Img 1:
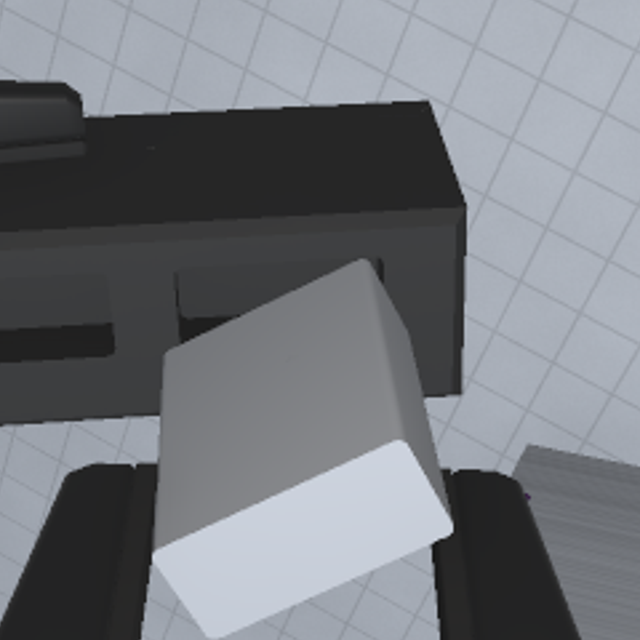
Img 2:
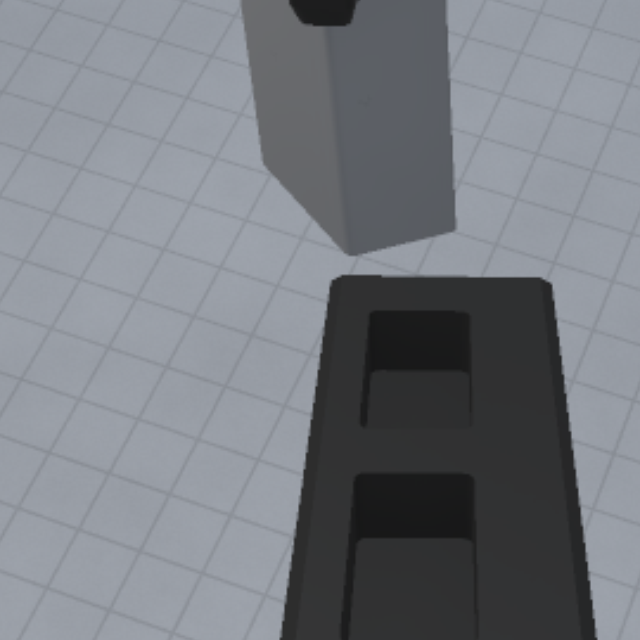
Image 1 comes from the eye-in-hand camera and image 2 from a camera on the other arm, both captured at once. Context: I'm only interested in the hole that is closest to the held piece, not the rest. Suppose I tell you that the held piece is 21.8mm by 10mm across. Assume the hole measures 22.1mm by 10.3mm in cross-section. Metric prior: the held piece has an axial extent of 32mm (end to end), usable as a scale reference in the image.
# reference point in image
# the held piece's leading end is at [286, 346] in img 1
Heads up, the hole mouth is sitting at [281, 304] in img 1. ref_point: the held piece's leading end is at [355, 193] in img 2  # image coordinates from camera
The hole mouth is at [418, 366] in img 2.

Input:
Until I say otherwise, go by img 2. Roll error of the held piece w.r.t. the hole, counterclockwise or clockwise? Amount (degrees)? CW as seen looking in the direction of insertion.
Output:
Counterclockwise, 25.1°
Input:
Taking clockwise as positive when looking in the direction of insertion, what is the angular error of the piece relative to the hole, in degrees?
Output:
-25.1°
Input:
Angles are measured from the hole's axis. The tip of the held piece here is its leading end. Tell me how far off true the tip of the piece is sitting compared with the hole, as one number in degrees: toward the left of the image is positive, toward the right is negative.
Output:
-3.1°
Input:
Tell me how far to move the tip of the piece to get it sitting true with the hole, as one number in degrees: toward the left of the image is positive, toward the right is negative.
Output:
3.1°
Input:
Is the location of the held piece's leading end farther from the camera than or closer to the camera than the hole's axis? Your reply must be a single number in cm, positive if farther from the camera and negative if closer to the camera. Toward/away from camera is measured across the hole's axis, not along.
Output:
0.00
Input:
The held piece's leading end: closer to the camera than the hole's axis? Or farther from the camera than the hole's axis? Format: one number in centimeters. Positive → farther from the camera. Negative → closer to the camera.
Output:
0.00
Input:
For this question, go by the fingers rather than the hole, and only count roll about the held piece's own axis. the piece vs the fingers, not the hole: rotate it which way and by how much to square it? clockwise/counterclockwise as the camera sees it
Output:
clockwise, 28.2°
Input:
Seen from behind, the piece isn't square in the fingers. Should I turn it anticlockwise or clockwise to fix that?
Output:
clockwise
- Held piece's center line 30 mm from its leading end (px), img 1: [302, 530]
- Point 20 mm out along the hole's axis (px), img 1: [293, 409]
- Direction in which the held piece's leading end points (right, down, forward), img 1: [-0.09, -0.48, 0.87]
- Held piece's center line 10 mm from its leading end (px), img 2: [344, 79]
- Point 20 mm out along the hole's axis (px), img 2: [417, 164]
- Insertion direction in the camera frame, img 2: [-0.02, 0.77, 0.64]
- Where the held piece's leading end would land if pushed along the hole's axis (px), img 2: [361, 366]
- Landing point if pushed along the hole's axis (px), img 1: [276, 259]
